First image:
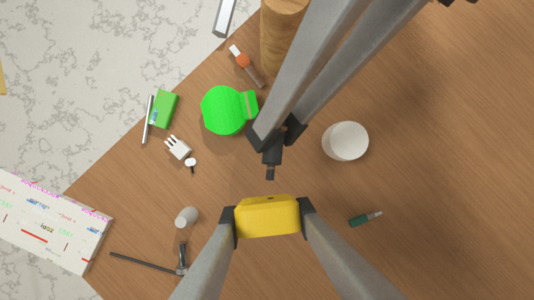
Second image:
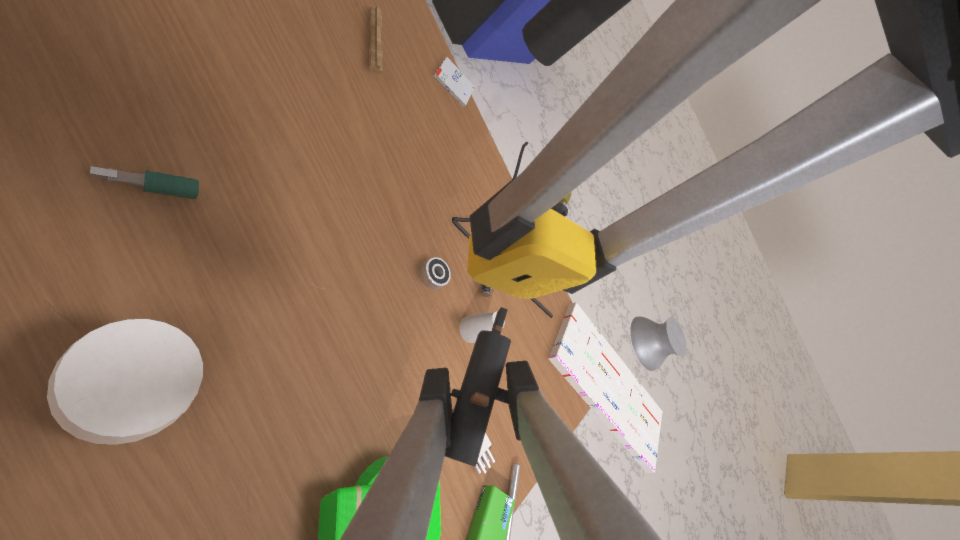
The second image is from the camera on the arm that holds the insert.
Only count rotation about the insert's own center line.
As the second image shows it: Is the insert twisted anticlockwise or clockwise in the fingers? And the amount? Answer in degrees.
clockwise, 12.1 degrees
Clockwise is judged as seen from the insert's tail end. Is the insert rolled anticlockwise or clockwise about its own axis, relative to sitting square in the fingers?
clockwise
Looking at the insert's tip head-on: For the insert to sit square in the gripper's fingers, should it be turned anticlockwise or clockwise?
clockwise
